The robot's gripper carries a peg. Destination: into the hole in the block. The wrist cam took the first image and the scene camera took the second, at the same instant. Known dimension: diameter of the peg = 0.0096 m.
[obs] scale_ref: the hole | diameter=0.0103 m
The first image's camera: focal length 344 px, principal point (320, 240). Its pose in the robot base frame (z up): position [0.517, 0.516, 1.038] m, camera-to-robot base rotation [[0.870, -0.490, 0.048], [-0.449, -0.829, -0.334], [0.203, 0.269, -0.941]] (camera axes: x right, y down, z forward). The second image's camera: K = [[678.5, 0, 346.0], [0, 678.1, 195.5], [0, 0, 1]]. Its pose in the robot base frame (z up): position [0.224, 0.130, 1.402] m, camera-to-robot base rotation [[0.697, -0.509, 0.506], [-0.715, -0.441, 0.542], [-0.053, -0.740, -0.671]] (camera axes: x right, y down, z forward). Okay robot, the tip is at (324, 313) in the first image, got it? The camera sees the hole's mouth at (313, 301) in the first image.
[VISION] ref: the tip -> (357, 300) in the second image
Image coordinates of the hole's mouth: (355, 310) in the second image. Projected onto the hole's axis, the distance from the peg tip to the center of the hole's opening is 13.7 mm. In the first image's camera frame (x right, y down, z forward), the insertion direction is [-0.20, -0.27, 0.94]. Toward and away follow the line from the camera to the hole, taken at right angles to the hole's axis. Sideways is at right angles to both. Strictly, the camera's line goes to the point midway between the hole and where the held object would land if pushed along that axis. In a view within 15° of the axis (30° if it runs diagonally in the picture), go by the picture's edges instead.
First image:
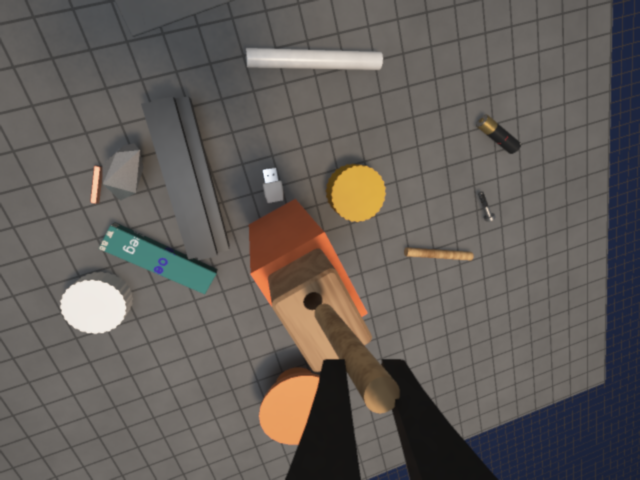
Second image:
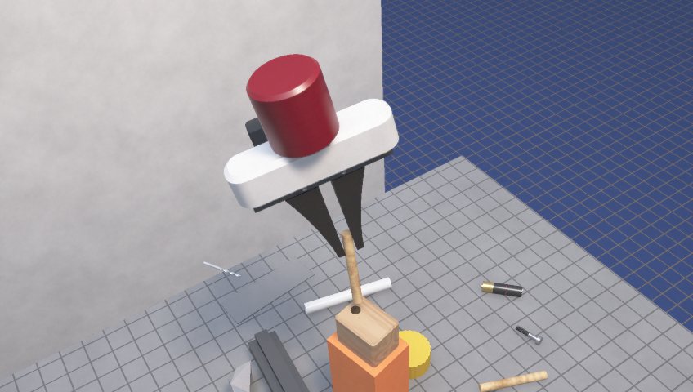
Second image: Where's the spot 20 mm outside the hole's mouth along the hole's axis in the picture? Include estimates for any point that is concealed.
(354, 296)

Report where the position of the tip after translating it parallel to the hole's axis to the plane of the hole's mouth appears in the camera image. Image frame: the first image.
(318, 301)

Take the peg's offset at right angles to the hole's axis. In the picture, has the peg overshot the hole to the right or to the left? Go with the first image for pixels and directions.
It has overshot to the right.

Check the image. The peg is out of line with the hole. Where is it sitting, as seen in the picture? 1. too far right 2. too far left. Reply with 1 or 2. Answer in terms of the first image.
1

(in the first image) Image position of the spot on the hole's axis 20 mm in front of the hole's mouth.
(321, 320)

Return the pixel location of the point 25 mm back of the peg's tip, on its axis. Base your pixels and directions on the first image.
(335, 329)

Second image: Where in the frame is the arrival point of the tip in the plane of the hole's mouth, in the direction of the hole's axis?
(358, 309)

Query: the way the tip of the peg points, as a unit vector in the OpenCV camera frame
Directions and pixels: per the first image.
[-0.18, -0.06, 0.98]

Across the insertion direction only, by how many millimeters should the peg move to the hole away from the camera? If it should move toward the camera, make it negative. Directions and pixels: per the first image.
-1.2 mm

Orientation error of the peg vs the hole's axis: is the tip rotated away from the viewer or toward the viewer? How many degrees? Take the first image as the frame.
12 deg away

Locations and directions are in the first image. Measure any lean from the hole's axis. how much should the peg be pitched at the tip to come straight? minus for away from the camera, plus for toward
+12°

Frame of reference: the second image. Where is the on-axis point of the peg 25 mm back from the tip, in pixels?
(354, 279)

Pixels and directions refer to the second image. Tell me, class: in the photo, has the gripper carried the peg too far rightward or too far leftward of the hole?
It has carried it too far rightward.

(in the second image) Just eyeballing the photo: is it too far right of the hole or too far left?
It's too far right.
